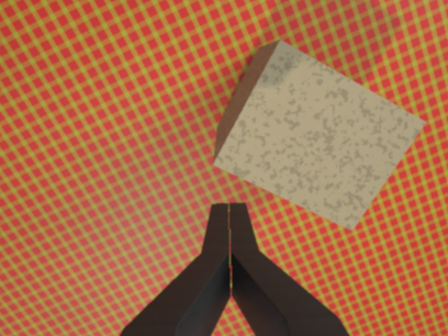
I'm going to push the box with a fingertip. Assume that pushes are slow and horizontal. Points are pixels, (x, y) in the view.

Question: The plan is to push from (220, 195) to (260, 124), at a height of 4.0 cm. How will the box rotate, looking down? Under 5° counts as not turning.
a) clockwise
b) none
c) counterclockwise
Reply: a
